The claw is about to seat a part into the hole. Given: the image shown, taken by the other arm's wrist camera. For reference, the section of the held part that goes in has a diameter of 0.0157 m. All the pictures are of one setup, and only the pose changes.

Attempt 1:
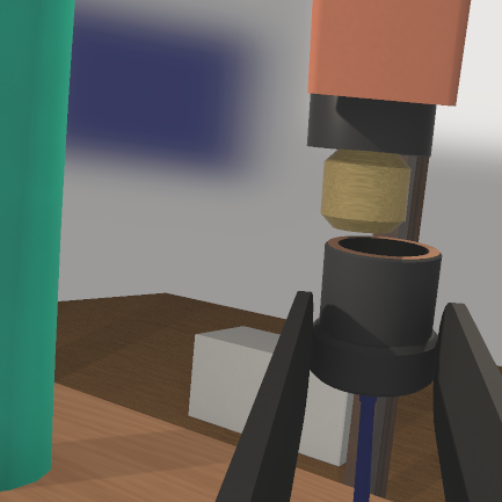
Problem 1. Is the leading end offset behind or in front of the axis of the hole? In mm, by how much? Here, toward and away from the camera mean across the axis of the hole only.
5 mm behind
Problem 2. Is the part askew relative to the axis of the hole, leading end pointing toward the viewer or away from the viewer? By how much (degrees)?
3 degrees toward
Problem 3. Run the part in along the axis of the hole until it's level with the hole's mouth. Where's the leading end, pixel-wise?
(360, 239)

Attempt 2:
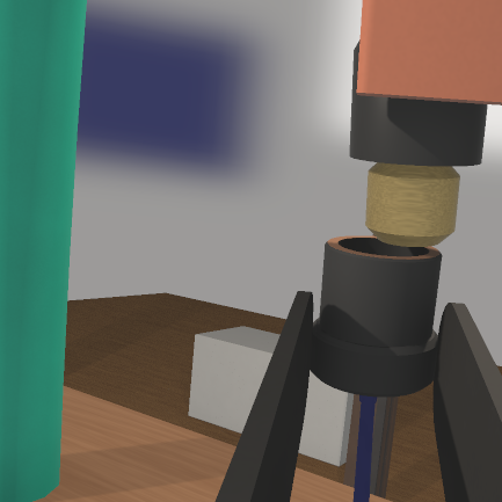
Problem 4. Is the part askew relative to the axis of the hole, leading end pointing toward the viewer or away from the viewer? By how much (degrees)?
3 degrees away
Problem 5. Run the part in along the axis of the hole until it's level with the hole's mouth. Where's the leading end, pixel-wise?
(407, 249)

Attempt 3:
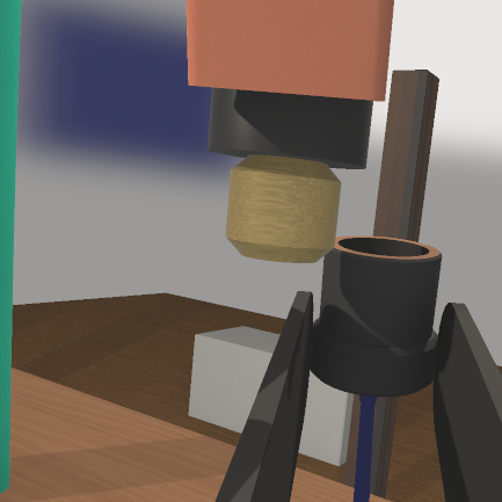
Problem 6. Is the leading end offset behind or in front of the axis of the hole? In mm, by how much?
20 mm in front
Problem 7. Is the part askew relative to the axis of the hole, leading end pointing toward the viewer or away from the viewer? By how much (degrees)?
7 degrees toward
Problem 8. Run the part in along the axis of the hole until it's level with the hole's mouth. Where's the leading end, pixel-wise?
(278, 263)

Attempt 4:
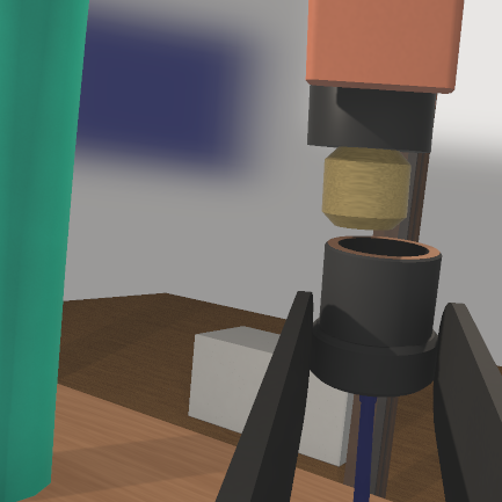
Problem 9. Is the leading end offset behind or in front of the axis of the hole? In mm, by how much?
5 mm behind
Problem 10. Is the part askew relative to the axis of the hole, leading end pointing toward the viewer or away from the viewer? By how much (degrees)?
3 degrees toward
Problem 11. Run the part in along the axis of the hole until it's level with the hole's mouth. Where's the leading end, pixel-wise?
(362, 239)

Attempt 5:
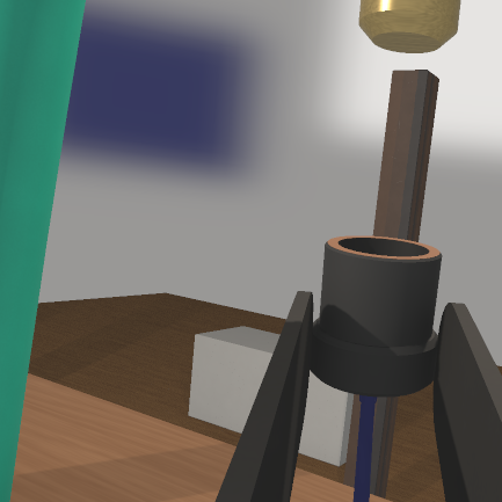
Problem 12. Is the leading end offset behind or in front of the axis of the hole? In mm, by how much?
3 mm in front
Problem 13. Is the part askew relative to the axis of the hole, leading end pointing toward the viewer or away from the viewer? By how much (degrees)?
9 degrees toward
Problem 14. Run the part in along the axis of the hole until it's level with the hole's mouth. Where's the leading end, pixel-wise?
(385, 249)

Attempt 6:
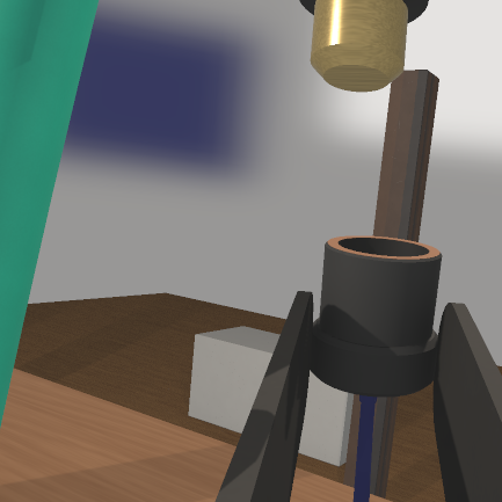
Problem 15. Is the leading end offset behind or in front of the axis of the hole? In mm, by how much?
1 mm behind
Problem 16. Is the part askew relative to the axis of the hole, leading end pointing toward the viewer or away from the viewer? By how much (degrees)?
18 degrees toward
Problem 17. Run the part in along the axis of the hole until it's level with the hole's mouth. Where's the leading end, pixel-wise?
(342, 242)

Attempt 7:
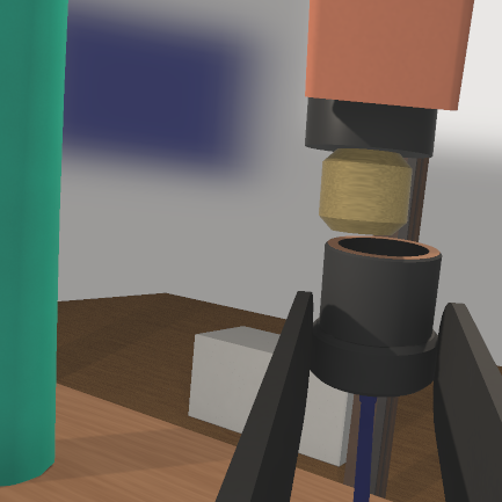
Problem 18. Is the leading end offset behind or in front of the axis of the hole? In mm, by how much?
0 mm
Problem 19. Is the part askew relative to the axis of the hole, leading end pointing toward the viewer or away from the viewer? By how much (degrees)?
6 degrees toward
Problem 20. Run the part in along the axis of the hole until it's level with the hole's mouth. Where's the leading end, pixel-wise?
(360, 244)

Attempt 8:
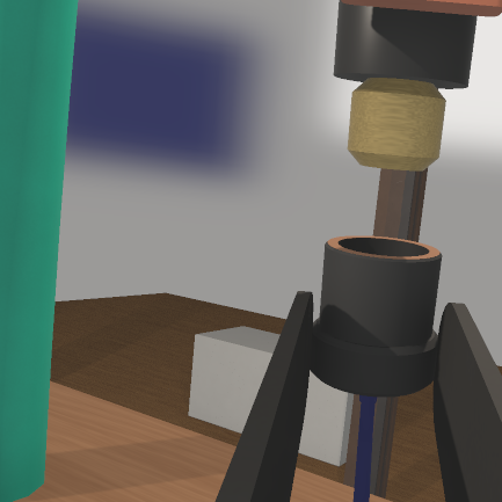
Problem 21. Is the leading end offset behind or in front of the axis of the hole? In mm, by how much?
0 mm
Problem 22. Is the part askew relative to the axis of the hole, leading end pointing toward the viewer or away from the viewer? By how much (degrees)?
0 degrees
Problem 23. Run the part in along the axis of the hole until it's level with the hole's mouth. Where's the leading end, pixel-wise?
(383, 246)
